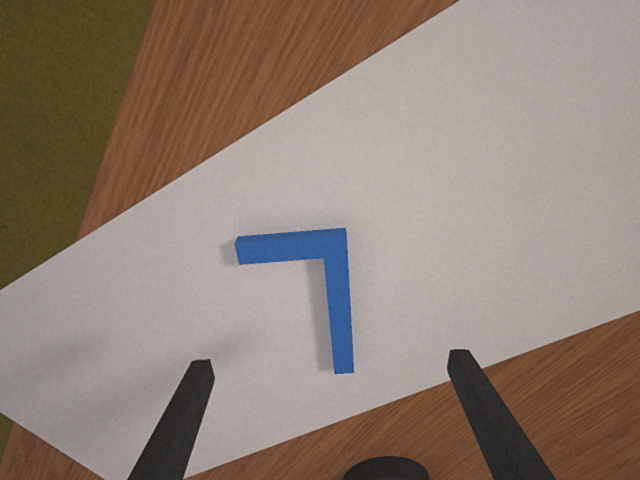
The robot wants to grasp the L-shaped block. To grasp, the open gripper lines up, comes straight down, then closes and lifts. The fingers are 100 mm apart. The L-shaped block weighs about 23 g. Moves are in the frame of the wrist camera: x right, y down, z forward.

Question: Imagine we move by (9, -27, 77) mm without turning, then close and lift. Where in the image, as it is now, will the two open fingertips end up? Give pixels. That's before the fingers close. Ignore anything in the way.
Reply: (265, 281) and (414, 274)

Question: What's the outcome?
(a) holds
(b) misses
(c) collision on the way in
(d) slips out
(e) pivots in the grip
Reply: a

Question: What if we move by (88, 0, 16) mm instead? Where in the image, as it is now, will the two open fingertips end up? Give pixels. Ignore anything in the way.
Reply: (407, 354) and (619, 346)

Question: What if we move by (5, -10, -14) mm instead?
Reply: (214, 356) and (477, 345)

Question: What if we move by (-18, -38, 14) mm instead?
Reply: (184, 274) and (397, 265)
